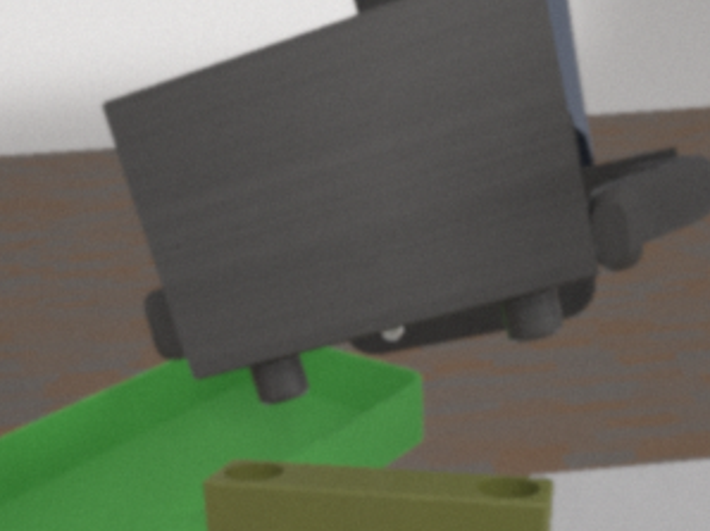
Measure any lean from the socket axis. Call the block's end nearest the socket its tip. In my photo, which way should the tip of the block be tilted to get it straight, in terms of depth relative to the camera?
Away from the camera

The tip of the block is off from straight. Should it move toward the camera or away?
away

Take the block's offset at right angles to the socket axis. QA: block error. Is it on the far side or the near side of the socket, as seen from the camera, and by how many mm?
Far side, 6 mm

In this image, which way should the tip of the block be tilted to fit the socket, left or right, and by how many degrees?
Left, 15 degrees

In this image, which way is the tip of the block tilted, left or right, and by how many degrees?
Right, 15 degrees

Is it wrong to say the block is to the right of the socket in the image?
No

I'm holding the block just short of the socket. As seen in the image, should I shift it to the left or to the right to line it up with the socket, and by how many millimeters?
To the left, 4 mm

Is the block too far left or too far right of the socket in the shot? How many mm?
Right, 4 mm
